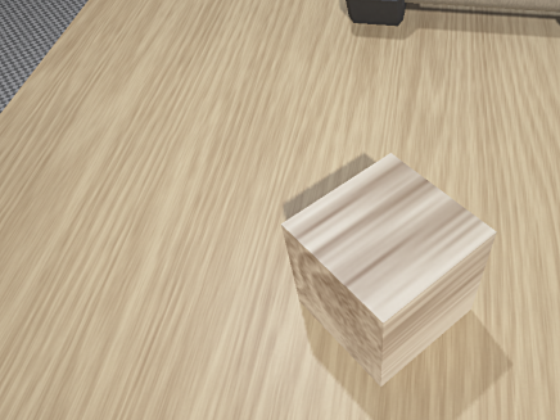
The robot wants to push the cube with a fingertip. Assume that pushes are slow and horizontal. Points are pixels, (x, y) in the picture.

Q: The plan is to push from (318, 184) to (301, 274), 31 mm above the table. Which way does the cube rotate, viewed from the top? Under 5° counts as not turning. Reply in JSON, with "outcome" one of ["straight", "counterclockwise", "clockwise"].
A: {"outcome": "counterclockwise"}
